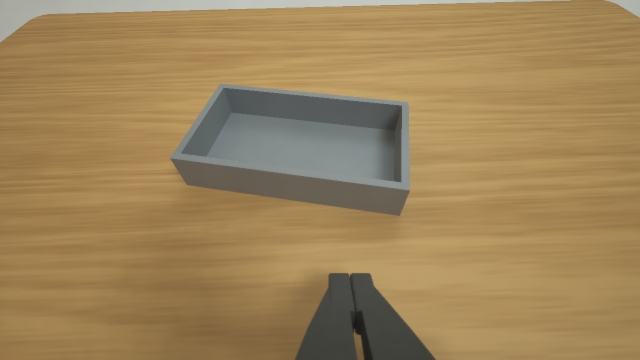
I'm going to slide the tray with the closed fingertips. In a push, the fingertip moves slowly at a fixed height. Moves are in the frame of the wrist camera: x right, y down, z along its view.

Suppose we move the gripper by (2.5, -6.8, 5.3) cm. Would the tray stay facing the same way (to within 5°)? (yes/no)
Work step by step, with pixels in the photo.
The push goes from (349, 283) to (383, 131).
In the photo, it goes mostly up.
The center of mass is at (300, 147). Projected to the push's height, it's at (299, 135).
The push's line passes right of the center of mass.
Pushing up, right of the center of mass, turns it counterclockwise.
Answer: no
